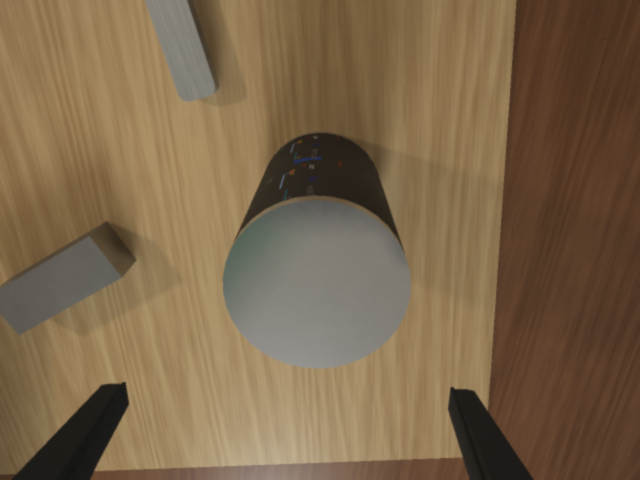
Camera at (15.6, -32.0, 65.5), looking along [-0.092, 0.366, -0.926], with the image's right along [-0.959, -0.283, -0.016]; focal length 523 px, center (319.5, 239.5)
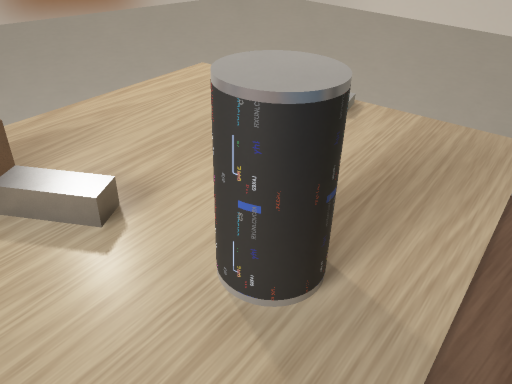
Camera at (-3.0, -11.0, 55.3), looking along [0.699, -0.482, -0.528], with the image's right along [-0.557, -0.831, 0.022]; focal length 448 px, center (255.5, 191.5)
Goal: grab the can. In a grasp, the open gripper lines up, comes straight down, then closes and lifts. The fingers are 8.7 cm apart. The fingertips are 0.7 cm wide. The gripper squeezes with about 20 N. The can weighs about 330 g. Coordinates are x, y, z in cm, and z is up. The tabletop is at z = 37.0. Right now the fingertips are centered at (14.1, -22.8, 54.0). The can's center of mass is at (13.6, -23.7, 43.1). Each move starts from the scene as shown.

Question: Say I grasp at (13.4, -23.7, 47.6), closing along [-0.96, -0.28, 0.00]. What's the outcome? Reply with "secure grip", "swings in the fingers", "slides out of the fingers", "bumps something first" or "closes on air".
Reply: secure grip

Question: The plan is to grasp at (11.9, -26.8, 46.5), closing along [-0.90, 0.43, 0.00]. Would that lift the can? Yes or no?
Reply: No

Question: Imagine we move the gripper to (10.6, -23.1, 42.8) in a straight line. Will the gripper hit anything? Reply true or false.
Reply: true

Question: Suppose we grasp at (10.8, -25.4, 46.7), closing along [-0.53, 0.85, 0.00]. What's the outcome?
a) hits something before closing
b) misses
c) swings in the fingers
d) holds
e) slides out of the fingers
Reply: e

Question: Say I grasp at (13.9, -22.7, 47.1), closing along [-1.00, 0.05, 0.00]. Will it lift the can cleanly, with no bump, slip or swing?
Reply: Yes.

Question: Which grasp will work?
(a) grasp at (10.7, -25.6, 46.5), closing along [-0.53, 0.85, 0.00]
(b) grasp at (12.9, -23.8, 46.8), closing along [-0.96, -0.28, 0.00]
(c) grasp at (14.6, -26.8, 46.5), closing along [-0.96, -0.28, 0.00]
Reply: (b)

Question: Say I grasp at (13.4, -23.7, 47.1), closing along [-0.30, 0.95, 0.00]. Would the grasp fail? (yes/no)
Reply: no

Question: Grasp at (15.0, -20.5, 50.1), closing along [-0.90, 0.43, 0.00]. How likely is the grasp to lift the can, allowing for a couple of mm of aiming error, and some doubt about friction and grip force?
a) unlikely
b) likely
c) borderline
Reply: a

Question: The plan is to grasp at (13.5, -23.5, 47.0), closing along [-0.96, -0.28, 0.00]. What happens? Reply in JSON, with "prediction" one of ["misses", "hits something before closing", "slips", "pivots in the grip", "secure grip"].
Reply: {"prediction": "secure grip"}

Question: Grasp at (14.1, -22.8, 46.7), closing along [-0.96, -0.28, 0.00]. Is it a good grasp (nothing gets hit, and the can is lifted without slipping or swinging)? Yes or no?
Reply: Yes
